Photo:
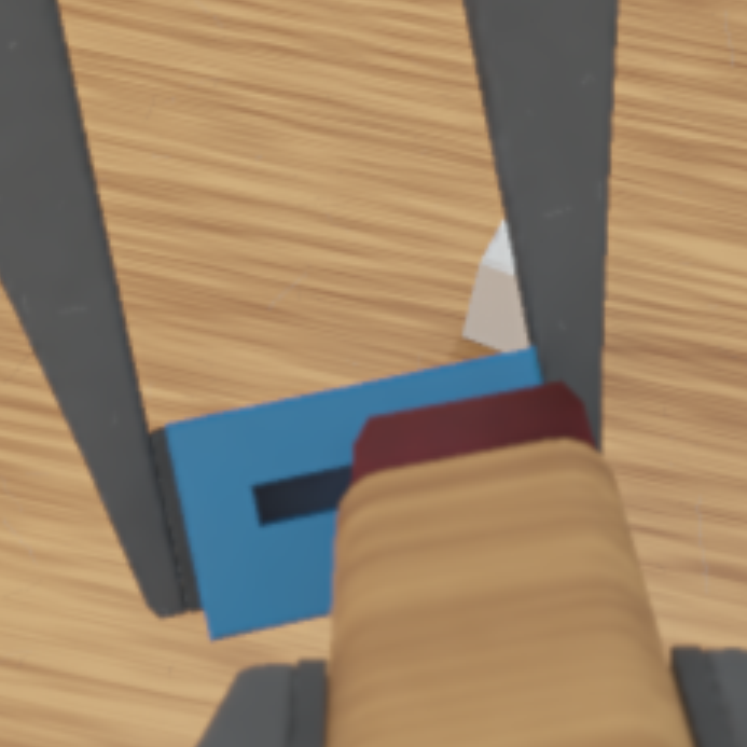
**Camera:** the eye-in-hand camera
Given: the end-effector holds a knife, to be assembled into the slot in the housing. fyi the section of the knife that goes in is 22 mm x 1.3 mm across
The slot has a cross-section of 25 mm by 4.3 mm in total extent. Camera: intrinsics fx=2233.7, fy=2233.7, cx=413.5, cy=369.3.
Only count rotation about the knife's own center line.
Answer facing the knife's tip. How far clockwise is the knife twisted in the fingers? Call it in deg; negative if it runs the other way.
9

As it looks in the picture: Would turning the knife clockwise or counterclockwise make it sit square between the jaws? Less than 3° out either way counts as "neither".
clockwise

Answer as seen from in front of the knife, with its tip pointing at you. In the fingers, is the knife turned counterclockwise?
no

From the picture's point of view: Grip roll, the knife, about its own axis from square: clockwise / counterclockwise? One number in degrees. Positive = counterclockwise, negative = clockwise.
9
